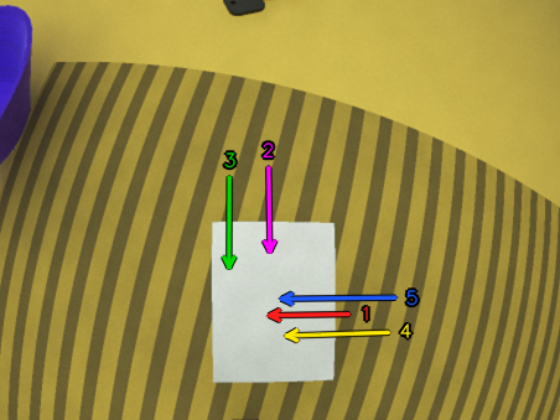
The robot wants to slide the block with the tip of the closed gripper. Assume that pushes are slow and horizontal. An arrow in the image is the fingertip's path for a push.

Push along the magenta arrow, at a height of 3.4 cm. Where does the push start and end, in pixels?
From [268, 167] to [269, 251]

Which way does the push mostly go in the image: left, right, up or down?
down

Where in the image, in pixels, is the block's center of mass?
[268, 299]

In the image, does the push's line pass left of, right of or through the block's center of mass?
Through it

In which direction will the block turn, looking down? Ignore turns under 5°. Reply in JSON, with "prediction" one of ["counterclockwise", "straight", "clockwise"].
{"prediction": "straight"}
